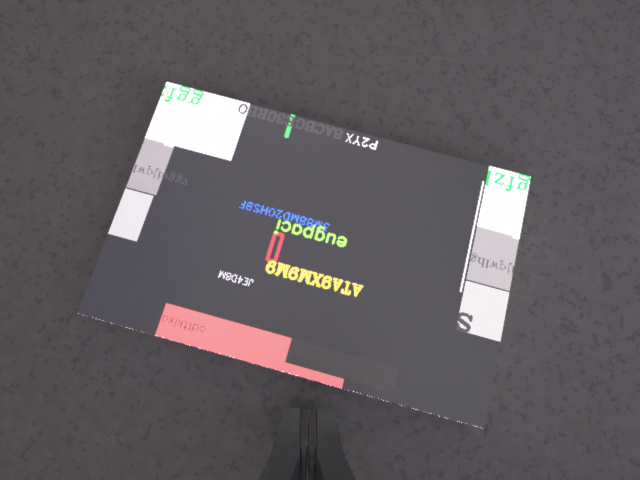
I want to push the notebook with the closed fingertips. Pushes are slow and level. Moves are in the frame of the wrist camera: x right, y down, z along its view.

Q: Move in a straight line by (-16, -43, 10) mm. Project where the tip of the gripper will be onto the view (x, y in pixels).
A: (264, 296)

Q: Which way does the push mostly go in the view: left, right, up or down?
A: up

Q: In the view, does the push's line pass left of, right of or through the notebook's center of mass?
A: Left of it

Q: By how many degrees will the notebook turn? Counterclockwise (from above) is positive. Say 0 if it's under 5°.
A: -12
